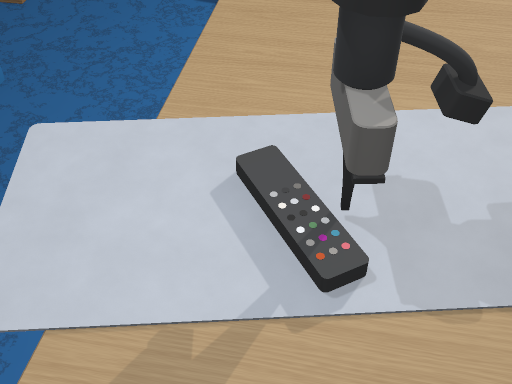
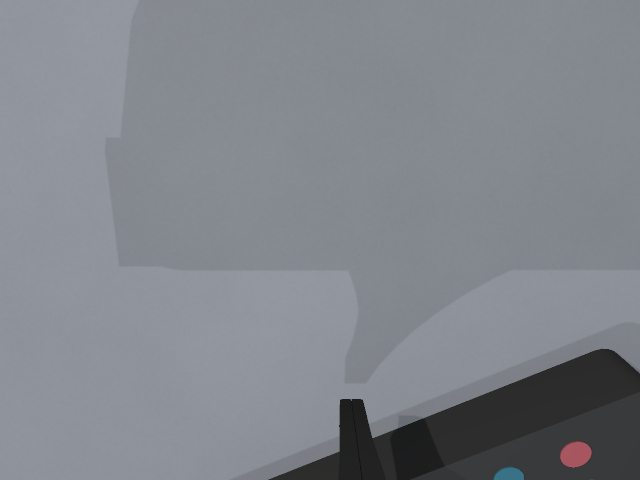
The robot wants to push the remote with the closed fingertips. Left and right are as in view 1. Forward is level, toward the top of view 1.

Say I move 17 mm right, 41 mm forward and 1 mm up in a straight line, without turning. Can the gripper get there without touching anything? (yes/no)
yes
